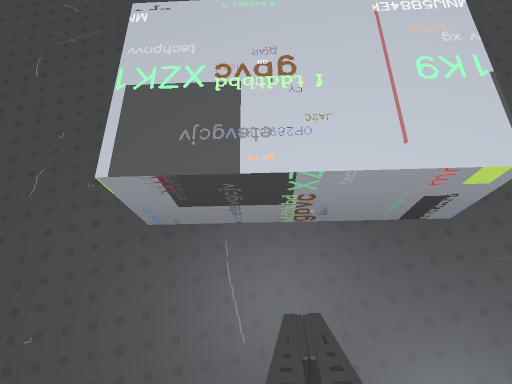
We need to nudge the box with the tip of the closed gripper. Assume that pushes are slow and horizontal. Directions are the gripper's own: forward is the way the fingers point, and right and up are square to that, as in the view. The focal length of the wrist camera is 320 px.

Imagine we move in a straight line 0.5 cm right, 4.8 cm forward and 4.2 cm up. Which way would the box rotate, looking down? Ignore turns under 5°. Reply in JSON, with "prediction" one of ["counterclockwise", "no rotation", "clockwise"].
{"prediction": "no rotation"}
